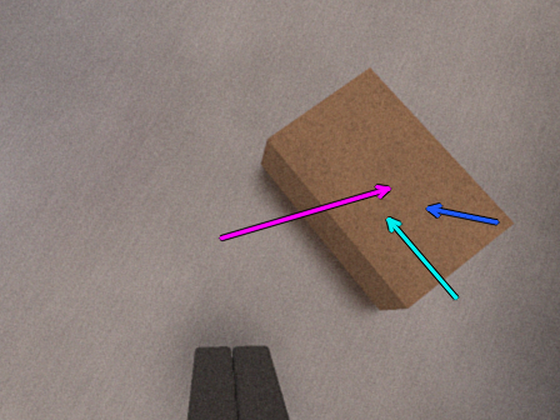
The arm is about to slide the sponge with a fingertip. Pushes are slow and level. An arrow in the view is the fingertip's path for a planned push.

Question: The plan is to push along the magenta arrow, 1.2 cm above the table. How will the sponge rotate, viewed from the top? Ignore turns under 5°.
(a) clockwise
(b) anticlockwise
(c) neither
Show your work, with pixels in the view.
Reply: The push goes from [221, 238] to [388, 188].
In the view, it goes mostly right.
The center of mass is at [375, 190].
The push's line passes through the center of mass.
Pushing right, through the center of mass, slides it with almost no turn.
Answer: c
